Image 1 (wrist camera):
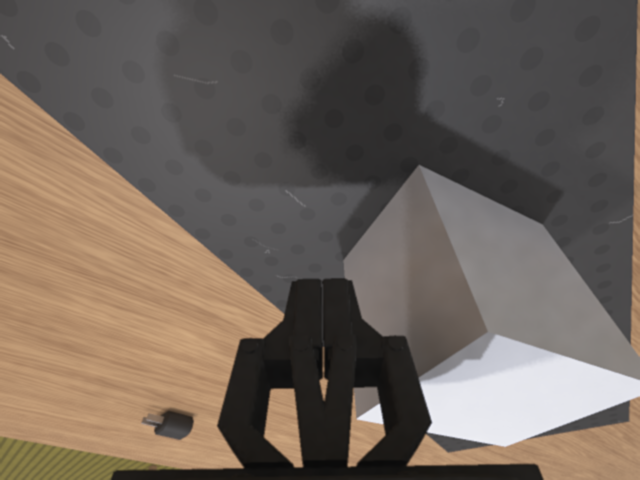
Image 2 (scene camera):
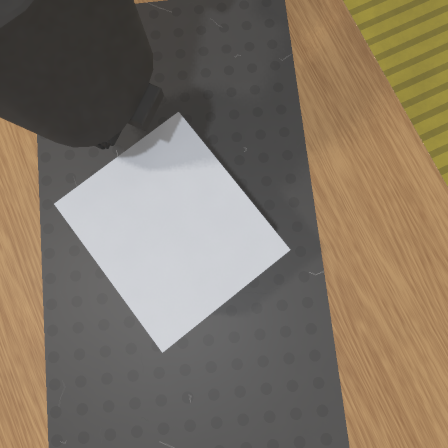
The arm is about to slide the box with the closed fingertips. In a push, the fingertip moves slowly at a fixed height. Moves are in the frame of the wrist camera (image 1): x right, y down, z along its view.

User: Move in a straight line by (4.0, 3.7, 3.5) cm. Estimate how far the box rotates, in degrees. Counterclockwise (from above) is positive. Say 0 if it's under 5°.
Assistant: 31

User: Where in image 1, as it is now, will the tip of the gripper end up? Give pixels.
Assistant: (406, 362)

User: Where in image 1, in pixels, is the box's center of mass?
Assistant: (462, 308)
